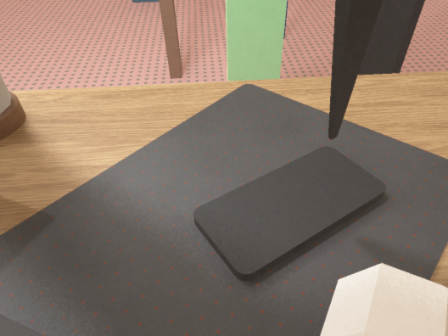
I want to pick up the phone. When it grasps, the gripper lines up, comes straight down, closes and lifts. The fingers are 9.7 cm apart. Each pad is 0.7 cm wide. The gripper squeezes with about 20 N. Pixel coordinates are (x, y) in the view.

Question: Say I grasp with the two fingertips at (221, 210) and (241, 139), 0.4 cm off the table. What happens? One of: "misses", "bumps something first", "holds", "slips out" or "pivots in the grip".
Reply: bumps something first
